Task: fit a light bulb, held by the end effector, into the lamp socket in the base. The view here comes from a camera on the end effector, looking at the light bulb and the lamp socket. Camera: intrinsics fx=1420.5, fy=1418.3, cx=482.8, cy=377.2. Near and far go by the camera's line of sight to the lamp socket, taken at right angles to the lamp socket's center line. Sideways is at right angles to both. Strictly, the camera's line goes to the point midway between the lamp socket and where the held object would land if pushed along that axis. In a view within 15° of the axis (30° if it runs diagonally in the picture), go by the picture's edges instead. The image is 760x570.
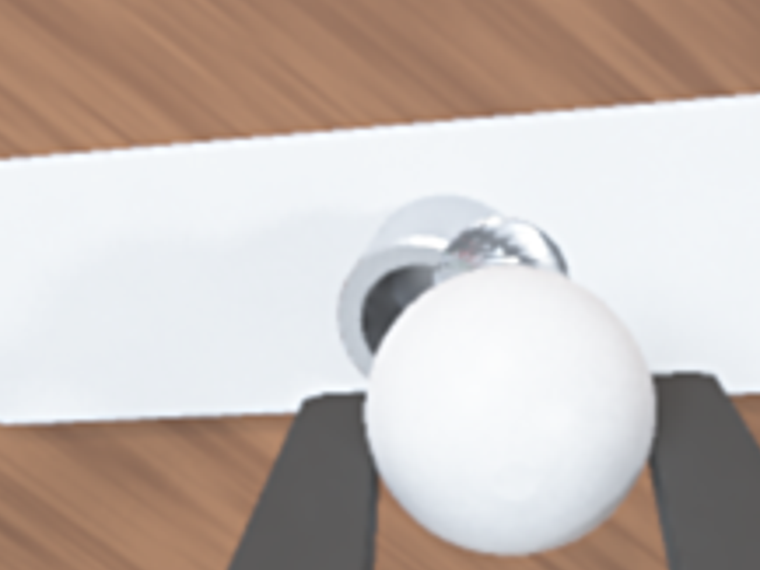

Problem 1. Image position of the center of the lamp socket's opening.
[424, 326]
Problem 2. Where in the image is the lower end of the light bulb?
[501, 279]
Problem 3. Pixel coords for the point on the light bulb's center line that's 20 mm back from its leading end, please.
[507, 363]
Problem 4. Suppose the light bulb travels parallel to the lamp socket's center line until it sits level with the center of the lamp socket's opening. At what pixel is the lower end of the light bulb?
[517, 241]
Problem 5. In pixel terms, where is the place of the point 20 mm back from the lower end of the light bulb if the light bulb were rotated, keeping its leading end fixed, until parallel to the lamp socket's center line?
[463, 366]
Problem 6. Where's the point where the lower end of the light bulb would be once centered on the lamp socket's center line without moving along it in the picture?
[403, 367]
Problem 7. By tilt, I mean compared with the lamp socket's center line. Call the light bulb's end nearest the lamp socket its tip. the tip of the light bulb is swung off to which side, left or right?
left
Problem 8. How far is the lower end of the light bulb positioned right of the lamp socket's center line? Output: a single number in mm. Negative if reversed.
5
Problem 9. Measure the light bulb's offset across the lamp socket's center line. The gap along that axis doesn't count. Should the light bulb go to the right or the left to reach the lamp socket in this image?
The left
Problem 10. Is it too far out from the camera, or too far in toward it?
Too far in toward the camera, 14 mm.
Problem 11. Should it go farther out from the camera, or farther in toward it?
Farther out from the camera, 14 mm.
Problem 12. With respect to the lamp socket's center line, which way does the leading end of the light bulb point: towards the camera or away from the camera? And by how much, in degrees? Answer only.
6° away
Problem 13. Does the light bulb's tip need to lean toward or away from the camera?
It needs to lean toward the camera.
